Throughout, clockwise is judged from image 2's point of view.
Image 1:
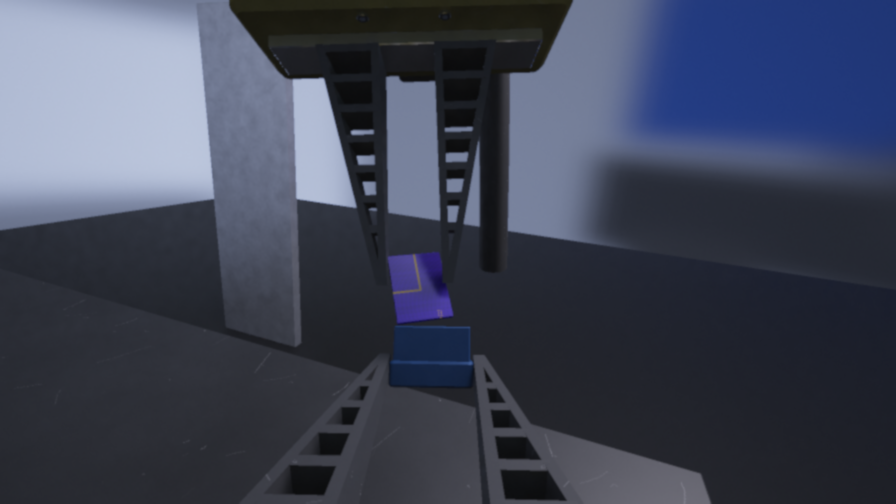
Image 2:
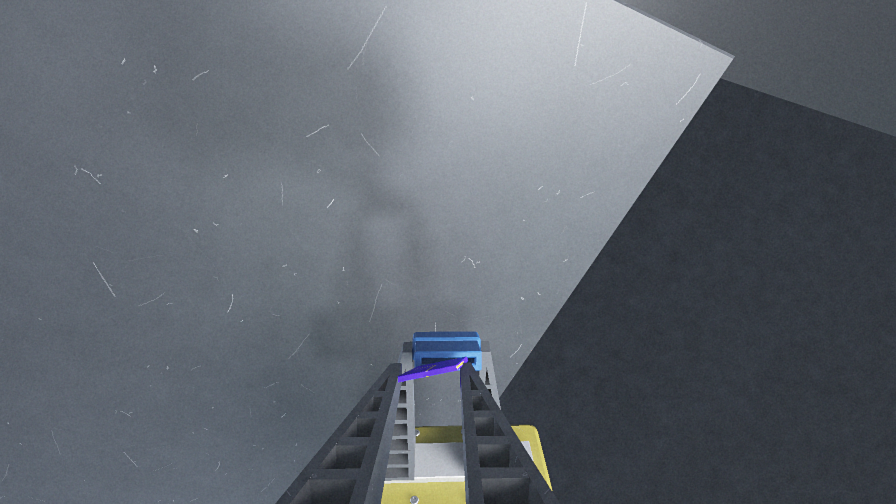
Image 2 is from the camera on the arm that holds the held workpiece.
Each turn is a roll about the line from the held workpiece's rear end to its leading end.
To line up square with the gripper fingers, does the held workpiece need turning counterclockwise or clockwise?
Clockwise
